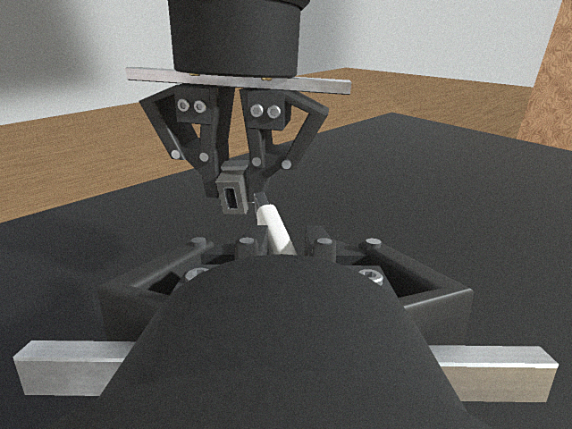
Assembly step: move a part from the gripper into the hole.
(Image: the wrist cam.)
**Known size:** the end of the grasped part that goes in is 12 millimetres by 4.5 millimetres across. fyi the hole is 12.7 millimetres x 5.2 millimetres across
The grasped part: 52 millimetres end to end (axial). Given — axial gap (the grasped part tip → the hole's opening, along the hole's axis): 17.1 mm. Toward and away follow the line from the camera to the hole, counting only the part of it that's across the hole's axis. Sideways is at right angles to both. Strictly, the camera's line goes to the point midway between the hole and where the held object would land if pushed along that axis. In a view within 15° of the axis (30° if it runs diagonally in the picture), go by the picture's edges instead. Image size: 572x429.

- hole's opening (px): (230, 198)
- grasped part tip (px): (259, 202)
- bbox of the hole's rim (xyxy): [223, 187, 237, 208]
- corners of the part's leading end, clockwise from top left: (253, 192), (263, 191), (264, 211), (254, 213)
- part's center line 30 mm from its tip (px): (278, 249)
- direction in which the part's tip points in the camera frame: [-0.31, -0.64, 0.70]
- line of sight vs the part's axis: 42°
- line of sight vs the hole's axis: 35°
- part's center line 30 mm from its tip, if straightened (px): (243, 243)

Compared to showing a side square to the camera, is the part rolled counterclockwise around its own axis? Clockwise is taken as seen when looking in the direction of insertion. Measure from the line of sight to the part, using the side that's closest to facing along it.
no

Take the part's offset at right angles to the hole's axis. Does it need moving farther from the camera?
Yes.

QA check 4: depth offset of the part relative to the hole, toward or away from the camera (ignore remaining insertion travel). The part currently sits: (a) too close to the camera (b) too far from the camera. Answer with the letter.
a

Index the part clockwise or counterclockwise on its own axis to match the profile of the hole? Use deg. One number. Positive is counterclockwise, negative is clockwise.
6

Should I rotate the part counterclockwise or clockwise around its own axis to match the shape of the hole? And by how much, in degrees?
counterclockwise, 6°
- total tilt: 27°
